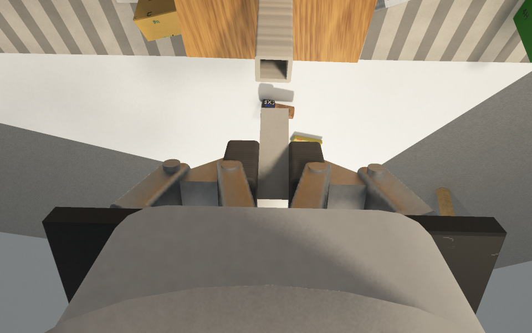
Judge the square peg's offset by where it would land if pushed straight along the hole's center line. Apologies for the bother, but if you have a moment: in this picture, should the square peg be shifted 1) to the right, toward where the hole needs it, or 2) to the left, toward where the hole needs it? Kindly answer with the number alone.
2
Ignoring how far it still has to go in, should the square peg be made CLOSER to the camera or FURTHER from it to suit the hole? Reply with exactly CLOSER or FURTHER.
CLOSER
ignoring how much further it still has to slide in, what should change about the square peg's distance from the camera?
make it closer
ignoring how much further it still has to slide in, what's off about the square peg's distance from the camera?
it's too far
